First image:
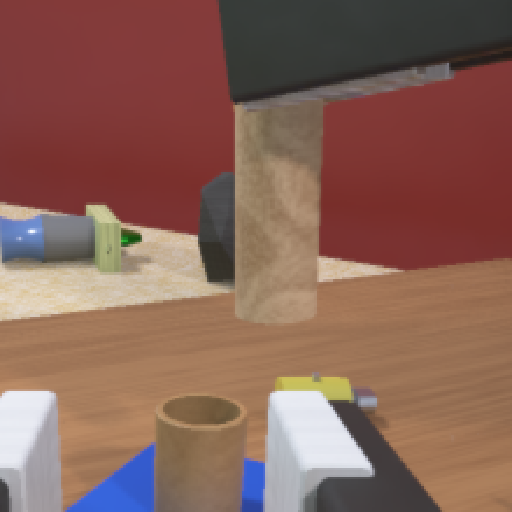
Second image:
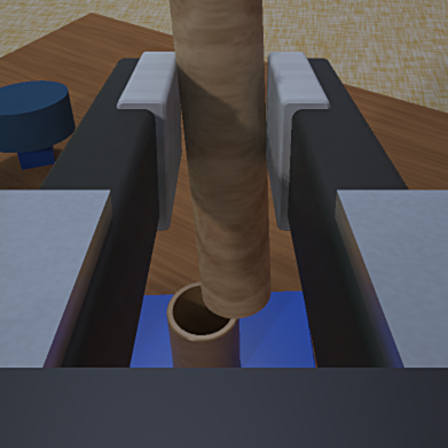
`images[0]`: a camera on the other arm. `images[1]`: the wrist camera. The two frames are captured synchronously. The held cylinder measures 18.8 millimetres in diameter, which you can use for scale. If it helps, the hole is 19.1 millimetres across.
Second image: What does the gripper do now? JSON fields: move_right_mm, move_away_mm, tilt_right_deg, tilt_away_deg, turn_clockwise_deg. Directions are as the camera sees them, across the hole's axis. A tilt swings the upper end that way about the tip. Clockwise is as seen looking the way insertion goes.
{"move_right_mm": -10.0, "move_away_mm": 13.5, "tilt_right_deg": 2, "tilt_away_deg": -3, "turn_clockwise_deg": 0}
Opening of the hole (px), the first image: x=201, y=409
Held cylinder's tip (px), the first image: x=275, y=312
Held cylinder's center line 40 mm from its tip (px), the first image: x=278, y=129
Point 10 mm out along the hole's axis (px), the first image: x=203, y=370
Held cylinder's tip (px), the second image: x=236, y=290
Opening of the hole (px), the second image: x=202, y=309
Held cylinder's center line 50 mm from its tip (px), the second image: x=225, y=134
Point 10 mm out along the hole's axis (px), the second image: x=201, y=287
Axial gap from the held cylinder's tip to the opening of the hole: 23.6 mm
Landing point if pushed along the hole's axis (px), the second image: x=237, y=344
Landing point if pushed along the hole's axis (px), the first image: x=267, y=405
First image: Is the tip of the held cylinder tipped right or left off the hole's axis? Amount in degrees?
Right, 3.8°
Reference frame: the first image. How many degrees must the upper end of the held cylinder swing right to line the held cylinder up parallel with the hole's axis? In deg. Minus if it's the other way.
+3.8
